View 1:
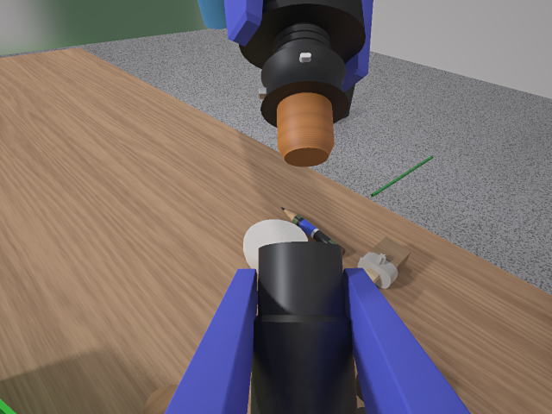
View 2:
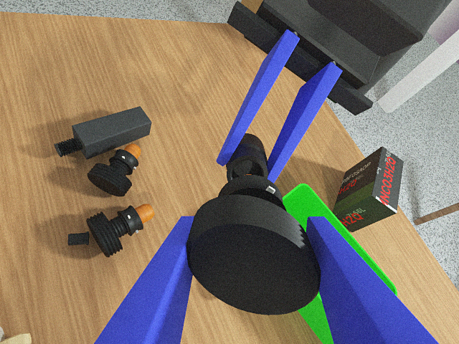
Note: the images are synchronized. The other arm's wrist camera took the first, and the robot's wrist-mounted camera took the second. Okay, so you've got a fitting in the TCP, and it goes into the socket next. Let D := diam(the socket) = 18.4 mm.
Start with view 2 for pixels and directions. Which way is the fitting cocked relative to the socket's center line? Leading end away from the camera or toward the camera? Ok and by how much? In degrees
0 degrees
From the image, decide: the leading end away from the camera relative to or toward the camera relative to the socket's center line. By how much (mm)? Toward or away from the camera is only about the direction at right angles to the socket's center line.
toward, 4.6 mm
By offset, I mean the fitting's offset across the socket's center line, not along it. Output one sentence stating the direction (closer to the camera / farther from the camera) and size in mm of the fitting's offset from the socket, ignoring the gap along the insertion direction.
The fitting is 4.6 mm closer to the camera.
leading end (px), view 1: (306, 157)
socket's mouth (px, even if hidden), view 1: (299, 249)
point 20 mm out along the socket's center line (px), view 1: (298, 187)
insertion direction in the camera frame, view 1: [0.00, 0.95, -0.30]
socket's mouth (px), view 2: (247, 175)
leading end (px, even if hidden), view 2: (248, 188)
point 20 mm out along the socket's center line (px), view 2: (248, 189)
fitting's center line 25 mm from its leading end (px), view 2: (250, 214)
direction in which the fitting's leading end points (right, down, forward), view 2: [0.03, -0.37, 0.93]
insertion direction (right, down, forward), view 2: [0.04, -0.37, 0.93]
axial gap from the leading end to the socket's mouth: 28.3 mm
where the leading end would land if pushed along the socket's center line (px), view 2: (247, 167)
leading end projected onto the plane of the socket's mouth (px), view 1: (309, 247)
